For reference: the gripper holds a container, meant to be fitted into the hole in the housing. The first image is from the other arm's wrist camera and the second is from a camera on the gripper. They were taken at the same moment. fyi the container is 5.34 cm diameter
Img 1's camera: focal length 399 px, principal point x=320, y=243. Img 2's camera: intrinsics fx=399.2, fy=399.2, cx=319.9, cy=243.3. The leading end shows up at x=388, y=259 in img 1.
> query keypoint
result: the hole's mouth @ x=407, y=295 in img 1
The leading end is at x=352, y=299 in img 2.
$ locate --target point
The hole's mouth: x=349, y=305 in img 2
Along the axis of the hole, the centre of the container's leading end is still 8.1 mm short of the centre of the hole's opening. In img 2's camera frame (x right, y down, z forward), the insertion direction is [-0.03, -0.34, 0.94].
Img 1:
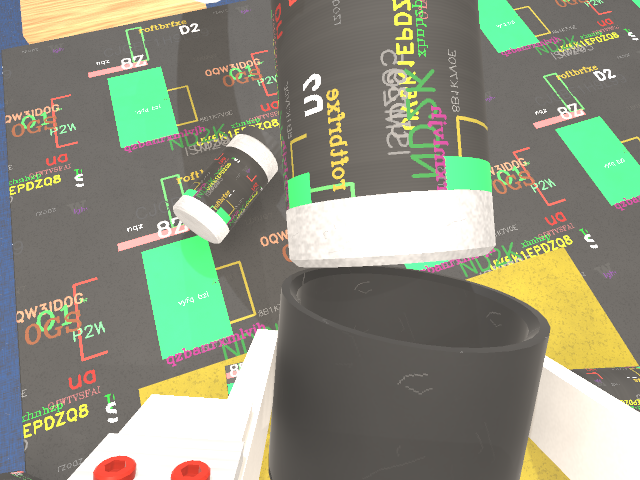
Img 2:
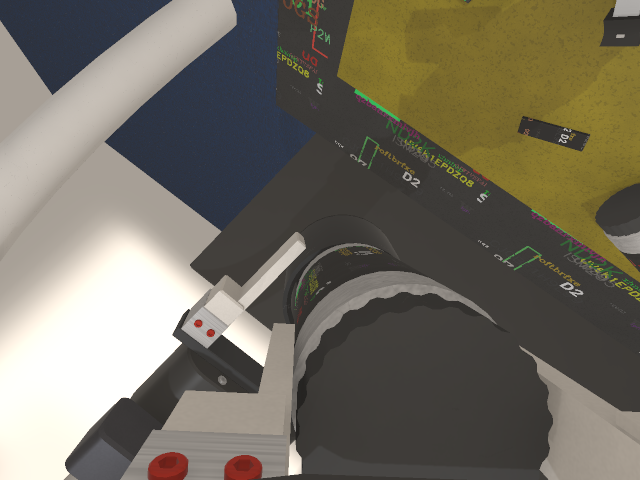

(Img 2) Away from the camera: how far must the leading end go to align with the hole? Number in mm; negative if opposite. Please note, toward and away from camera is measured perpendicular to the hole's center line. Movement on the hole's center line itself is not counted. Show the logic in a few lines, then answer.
Img 2: leading end at x=352, y=299, hole at x=349, y=305
Img 1: leading end at x=388, y=259, hole at x=407, y=295
Let g be the gap along the axis, d the offset away from img 2's camera, and s the offset to the right in img 2
s ≈ 2.3 mm
In img 2 it looks -2.3 mm out along the axis: 0.48 g + 0.87 d - 0.01 s = -2.3
In img 1 it looks 8.9 mm out along the axis: 0.96 g - 0.08 d + 0.26 s = 8.9
Solving: g = 8.1 mm, d = -7.1 mm
Answer: +7.1
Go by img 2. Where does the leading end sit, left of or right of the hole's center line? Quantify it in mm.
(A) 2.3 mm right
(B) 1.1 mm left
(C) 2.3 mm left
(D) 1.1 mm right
A
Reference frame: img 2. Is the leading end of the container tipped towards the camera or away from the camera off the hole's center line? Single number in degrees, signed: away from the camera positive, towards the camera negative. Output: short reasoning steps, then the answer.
If it were straight, the container would be seen about 28° from end-on
It's seen about 15° from end-on
Its tail end leans 28 - 15 = 13° towards the camera, so its leading end points away from the camera
Answer: +13
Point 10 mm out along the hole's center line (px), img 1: x=412, y=258
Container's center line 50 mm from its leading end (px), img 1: x=375, y=74
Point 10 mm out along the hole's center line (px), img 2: x=351, y=315
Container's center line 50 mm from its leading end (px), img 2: x=371, y=334
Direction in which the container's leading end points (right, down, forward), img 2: [-0.05, -0.10, 0.99]
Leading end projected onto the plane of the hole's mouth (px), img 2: x=350, y=291
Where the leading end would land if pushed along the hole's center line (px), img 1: x=385, y=287
